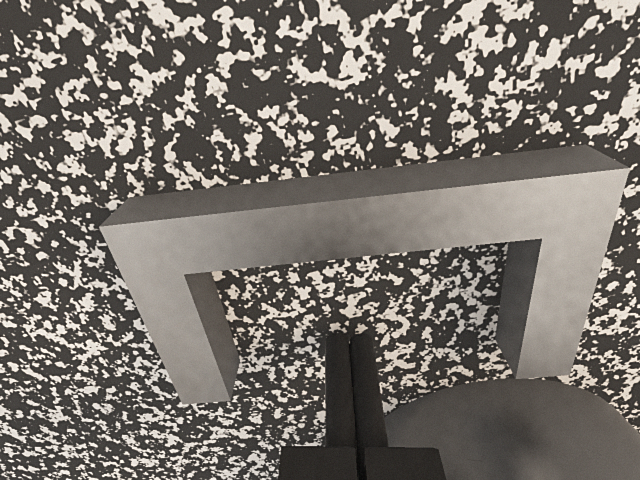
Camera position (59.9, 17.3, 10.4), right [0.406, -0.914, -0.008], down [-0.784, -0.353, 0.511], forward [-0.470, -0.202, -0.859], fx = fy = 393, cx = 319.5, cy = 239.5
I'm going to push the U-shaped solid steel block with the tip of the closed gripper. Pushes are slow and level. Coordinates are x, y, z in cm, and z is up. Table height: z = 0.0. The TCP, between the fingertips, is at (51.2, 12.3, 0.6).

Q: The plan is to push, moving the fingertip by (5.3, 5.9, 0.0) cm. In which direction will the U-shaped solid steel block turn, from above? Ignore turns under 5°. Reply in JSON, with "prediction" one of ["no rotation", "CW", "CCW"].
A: {"prediction": "CW"}

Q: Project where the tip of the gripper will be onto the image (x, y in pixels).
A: (231, 134)

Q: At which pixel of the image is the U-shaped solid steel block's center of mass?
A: (356, 261)

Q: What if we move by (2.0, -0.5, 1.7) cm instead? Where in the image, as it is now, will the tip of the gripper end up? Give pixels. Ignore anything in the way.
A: (396, 347)

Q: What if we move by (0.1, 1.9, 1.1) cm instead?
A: (295, 349)
